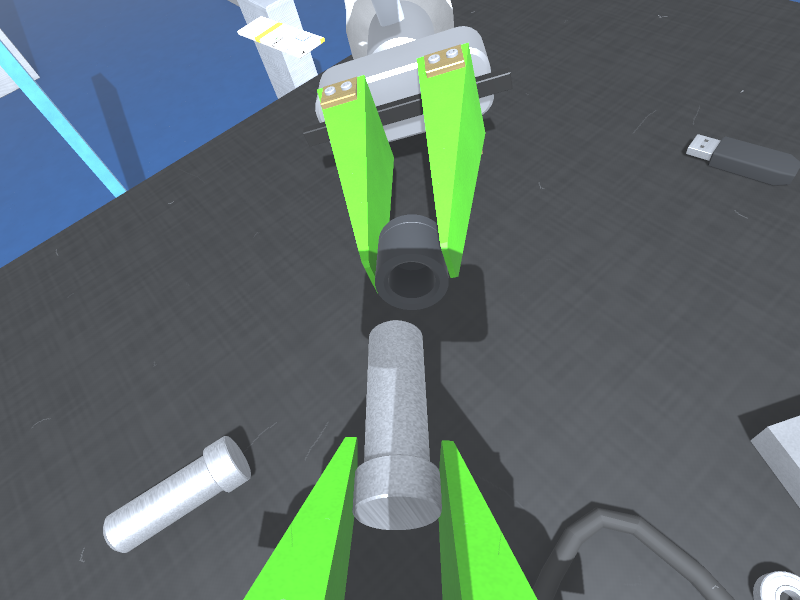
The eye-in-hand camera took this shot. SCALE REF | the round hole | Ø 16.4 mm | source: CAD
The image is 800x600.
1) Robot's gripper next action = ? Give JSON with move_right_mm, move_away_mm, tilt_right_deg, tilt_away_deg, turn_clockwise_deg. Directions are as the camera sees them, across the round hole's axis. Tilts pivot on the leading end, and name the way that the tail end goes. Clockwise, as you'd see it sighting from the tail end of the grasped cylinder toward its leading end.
{"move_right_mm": 4.8, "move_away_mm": 3.3, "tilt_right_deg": -2, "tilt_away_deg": -3, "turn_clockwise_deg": 0}
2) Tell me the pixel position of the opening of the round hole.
x=411, y=283
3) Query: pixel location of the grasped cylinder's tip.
x=395, y=333
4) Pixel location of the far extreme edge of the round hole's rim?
x=411, y=300
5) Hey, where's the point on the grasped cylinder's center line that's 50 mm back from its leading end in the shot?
x=397, y=501
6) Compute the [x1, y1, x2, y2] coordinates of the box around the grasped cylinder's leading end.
[376, 320, 415, 345]
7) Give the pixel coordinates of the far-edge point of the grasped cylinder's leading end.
x=395, y=345
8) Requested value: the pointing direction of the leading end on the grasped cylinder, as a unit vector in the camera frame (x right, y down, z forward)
[-0.02, -0.71, 0.70]
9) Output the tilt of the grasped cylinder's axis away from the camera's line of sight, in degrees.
49 degrees
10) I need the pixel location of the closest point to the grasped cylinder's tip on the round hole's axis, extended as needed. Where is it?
x=411, y=341
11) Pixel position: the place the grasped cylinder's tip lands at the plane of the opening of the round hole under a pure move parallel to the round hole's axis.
x=397, y=275
